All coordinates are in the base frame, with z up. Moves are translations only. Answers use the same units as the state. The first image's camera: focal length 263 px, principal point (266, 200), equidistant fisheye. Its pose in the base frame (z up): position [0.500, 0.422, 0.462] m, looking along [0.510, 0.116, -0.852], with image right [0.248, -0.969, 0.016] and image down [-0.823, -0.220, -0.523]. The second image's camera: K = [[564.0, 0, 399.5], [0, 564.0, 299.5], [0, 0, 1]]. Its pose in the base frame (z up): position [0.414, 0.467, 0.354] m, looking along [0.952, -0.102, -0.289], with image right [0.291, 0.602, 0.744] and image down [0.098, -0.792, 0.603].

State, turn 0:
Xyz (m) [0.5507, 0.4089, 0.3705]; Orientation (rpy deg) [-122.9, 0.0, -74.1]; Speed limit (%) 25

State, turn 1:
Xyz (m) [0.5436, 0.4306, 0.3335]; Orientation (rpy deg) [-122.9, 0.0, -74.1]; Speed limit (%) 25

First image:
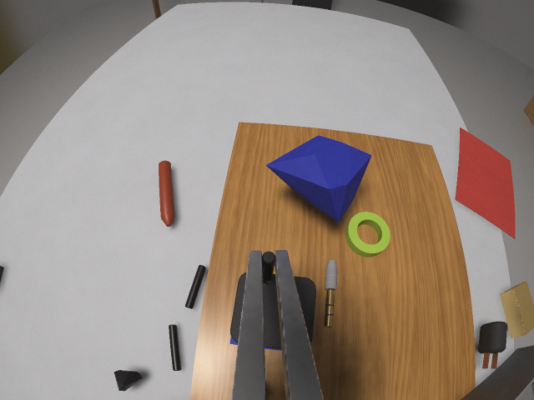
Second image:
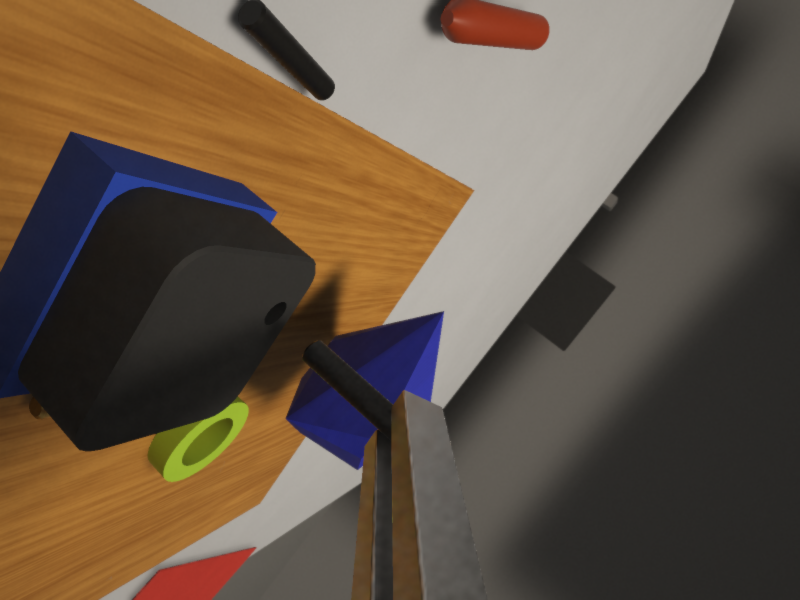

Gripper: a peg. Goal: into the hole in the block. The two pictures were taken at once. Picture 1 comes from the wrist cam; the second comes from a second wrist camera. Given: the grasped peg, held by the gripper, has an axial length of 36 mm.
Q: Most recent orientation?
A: [-122.9, 0.0, -74.1]
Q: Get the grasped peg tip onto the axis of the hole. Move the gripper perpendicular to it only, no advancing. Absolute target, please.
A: [0.5400, 0.4325, 0.3335]
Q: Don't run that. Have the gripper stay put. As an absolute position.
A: [0.5436, 0.4306, 0.3335]
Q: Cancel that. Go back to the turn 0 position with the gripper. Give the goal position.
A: [0.5507, 0.4089, 0.3705]
